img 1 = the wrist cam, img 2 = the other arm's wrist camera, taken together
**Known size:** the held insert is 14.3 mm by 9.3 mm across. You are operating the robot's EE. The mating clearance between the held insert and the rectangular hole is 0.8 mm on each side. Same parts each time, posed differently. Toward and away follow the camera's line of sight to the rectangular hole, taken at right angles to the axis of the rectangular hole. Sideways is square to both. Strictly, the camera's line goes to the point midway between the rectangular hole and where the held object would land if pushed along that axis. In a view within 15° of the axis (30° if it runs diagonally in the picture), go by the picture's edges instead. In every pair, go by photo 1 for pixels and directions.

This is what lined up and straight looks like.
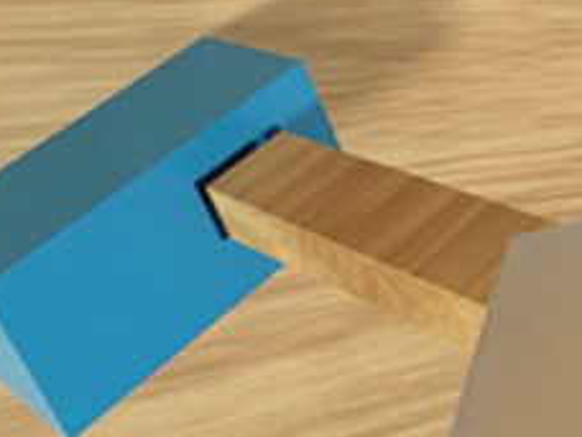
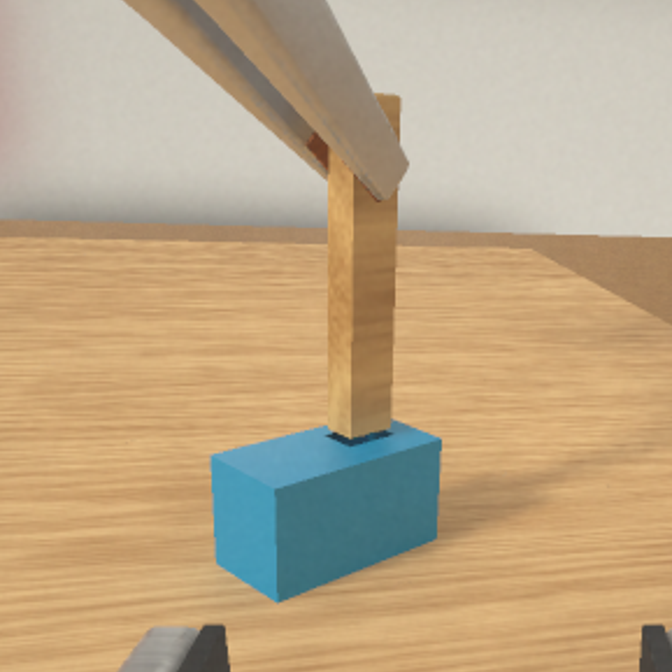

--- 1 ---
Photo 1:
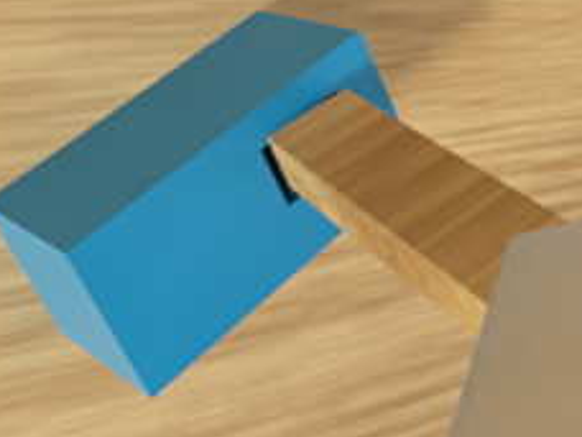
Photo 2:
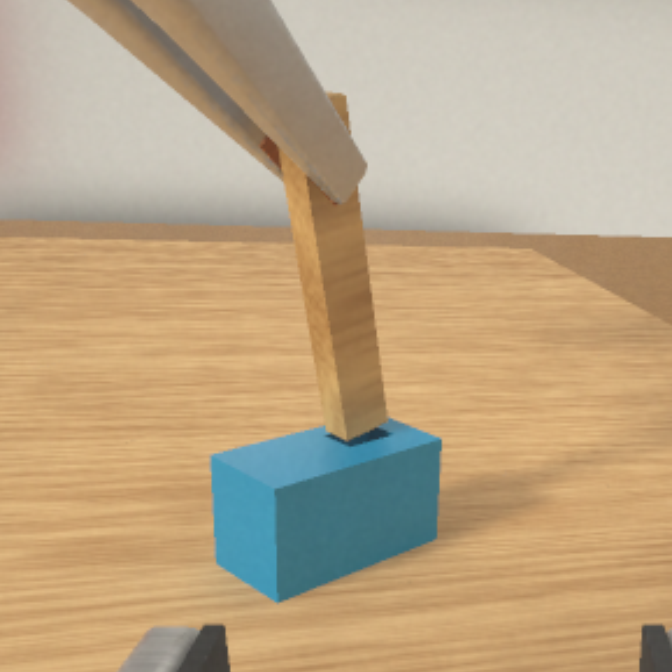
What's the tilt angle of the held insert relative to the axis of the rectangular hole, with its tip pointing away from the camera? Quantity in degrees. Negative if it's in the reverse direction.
7
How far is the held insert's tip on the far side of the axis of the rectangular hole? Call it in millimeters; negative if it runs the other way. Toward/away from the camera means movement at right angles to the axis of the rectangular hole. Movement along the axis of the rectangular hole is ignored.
-1
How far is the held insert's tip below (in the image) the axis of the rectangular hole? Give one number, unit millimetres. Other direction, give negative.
-2
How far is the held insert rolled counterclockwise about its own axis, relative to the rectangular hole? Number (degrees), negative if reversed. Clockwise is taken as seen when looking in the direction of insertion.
-2
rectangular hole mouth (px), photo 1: (313, 147)
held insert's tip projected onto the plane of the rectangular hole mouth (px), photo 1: (311, 134)
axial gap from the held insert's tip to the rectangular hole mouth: 1 mm
